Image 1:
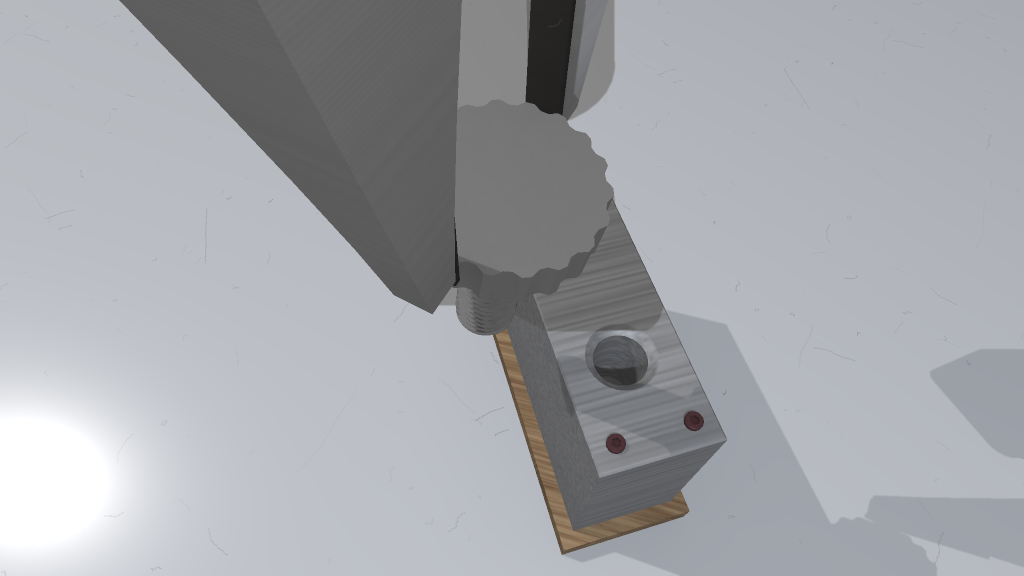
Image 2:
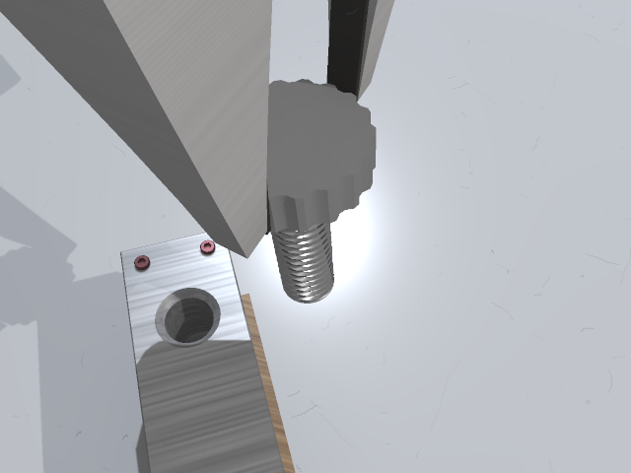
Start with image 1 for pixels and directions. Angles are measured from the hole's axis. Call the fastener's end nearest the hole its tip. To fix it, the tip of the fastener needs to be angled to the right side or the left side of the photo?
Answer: It needs to be angled to the right side.
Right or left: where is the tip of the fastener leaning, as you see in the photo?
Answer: left
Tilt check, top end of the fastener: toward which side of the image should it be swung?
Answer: Left
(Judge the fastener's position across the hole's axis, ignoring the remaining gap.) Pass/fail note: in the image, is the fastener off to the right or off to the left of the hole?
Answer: Off to the left
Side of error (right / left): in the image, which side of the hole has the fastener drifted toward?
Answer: Left
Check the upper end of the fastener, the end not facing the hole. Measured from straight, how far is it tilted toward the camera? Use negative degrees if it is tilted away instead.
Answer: 5°
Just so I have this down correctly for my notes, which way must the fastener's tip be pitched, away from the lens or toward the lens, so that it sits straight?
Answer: Toward
